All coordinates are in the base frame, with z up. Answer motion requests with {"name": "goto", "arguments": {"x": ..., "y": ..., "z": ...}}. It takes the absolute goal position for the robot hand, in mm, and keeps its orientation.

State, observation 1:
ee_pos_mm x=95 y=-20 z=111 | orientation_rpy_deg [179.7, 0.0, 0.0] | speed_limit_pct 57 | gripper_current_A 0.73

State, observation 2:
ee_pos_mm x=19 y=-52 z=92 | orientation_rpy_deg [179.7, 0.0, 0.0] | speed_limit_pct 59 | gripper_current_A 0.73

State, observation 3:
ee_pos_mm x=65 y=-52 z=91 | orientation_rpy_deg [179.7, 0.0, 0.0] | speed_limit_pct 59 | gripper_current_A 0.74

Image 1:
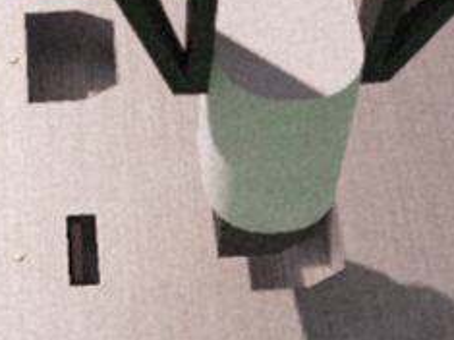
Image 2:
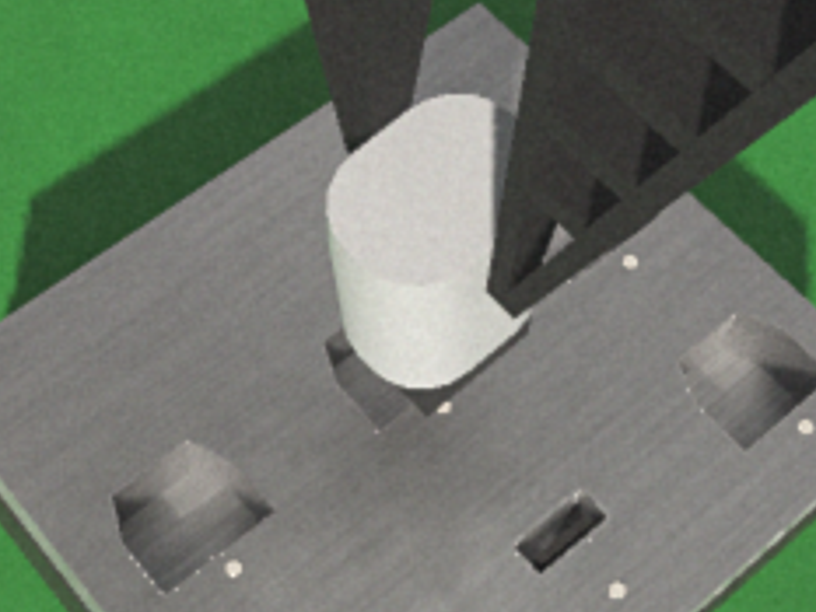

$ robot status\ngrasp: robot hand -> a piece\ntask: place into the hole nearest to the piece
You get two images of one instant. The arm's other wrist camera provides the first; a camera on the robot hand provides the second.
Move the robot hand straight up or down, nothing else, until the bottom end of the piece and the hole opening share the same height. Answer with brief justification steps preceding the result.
Now at x=65 y=-52 z=91
Move by x=0 y=0 z=-14
x: 65 + 0 = 65
y: -52 + 0 = -52
z: 91 - 14 = 77
So: {"name": "goto", "arguments": {"x": 65, "y": -52, "z": 77}}
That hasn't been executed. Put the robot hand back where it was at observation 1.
{"name": "goto", "arguments": {"x": 95, "y": -20, "z": 111}}
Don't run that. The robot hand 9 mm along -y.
{"name": "goto", "arguments": {"x": 65, "y": -61, "z": 91}}
